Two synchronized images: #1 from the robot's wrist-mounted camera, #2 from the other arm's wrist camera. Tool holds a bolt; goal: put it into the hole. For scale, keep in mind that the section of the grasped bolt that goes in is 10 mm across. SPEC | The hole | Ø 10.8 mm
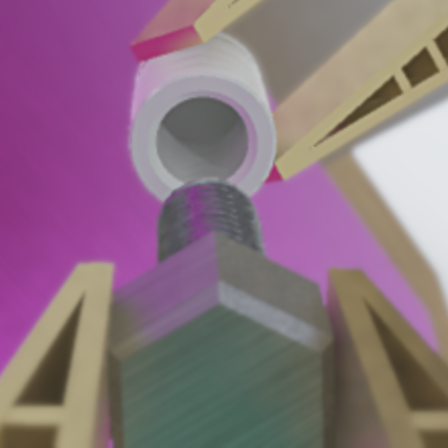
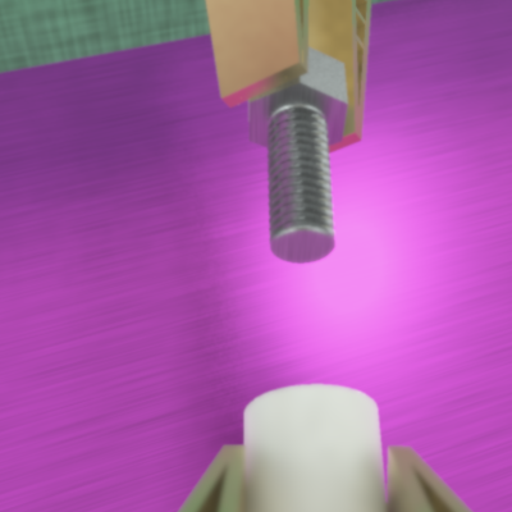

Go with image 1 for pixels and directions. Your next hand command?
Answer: It's lined up and straight, so guide it straight in.

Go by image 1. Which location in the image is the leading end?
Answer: (208, 225)

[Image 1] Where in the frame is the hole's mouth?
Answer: (202, 144)

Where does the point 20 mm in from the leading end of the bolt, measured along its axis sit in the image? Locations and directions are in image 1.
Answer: (215, 318)

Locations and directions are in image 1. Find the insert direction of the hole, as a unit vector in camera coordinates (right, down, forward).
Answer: [-0.03, -0.17, 0.99]

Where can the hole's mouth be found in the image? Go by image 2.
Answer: (310, 410)

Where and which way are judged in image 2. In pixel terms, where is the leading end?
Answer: (302, 247)

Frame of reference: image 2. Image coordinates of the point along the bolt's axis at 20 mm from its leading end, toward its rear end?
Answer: (297, 142)

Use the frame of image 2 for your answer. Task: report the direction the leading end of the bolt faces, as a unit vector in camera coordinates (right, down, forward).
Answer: [0.03, 0.84, -0.53]

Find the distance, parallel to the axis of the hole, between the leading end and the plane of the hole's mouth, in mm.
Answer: 25.0 mm

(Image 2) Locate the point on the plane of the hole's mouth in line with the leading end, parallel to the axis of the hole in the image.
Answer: (310, 410)

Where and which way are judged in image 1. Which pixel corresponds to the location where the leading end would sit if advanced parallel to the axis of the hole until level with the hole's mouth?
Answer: (202, 144)
